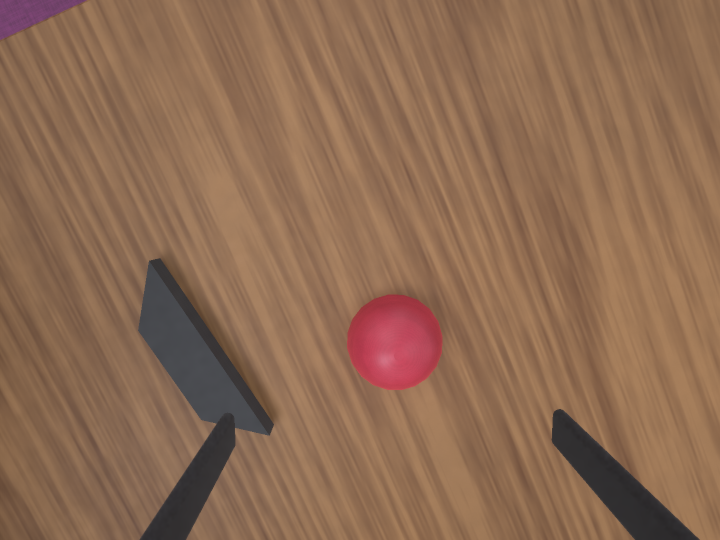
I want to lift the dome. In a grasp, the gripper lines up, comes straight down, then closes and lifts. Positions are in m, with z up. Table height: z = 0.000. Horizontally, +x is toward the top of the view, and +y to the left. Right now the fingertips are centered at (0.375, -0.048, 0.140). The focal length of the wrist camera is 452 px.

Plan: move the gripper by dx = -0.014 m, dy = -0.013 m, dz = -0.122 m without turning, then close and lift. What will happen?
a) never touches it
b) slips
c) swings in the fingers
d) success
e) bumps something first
b

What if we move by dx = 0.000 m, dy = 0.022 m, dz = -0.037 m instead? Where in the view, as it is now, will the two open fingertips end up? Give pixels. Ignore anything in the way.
(202, 383) and (449, 380)

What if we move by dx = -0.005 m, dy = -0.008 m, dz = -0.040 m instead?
(285, 393) and (526, 390)
